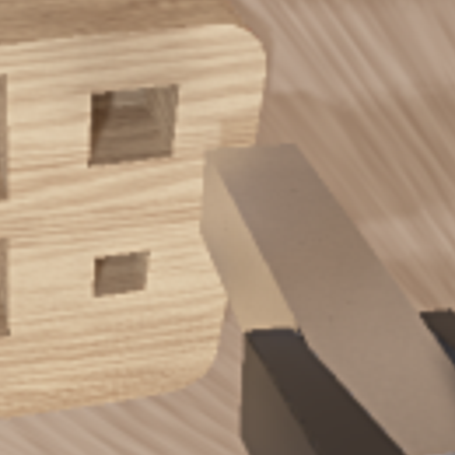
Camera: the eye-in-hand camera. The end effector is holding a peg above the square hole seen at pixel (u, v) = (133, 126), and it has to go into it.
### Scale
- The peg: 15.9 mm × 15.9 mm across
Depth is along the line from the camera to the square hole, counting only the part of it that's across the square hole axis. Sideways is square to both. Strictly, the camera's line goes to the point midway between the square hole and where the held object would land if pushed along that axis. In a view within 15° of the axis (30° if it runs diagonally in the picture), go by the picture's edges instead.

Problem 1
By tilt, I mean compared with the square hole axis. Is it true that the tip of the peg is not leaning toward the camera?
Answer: Yes
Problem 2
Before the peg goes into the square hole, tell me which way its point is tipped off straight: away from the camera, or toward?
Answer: Away
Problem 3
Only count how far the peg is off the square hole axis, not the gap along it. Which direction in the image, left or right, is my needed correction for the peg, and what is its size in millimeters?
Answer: Left, 13 mm
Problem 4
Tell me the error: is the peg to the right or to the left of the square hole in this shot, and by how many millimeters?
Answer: To the right, 13 millimeters
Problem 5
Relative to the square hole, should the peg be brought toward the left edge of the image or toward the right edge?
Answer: It should be brought toward the left edge.
